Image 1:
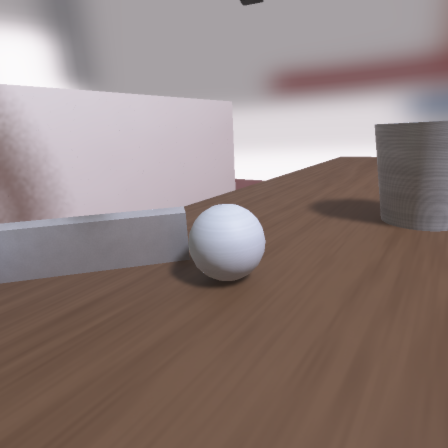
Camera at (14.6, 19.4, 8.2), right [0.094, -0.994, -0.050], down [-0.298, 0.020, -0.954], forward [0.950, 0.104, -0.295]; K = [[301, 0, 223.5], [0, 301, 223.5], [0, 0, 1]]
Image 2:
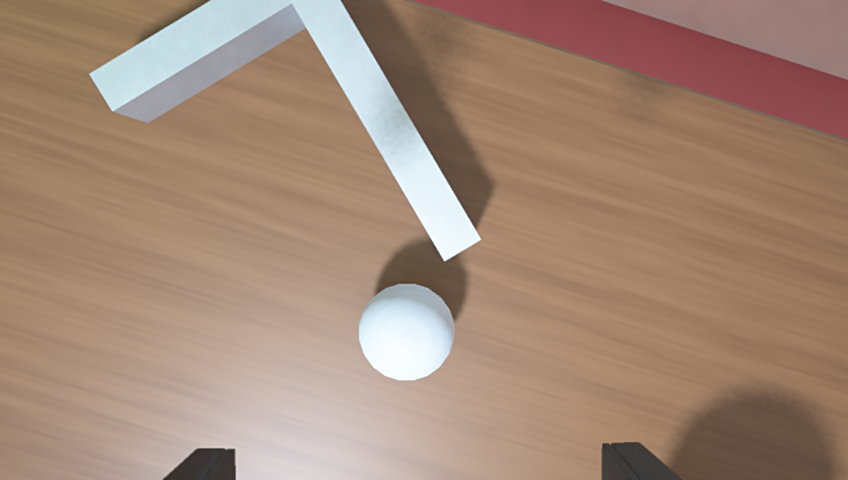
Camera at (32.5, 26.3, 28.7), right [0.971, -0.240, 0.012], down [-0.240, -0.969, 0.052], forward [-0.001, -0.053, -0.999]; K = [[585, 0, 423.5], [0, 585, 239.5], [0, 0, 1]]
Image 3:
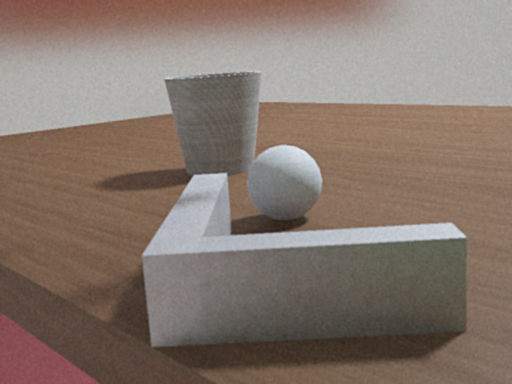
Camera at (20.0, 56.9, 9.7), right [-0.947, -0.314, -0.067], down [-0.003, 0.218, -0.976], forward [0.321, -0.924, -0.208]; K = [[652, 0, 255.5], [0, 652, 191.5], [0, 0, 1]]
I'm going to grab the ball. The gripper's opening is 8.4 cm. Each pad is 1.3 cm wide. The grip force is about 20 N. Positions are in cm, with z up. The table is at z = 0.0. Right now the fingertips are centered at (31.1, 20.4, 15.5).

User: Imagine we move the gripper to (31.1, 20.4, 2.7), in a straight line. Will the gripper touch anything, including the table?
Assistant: No

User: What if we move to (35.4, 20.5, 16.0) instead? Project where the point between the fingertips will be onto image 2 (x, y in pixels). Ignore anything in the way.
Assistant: (606, 436)

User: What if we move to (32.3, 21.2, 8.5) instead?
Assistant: (447, 353)

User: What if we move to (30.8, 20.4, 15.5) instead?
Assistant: (405, 475)

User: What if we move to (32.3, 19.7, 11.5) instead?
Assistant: (462, 427)

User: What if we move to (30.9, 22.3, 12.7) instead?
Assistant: (395, 367)

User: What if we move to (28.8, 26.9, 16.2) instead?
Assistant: (238, 225)

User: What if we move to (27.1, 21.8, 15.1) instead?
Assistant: (240, 449)

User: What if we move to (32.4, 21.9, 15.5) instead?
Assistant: (460, 398)
